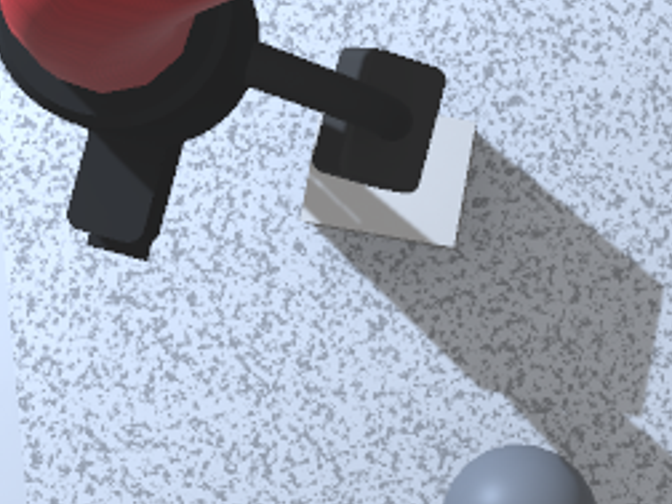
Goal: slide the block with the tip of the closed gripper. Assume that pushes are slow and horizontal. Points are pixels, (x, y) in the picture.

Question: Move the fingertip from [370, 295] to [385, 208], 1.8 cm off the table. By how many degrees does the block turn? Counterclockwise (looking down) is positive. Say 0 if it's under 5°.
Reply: 0
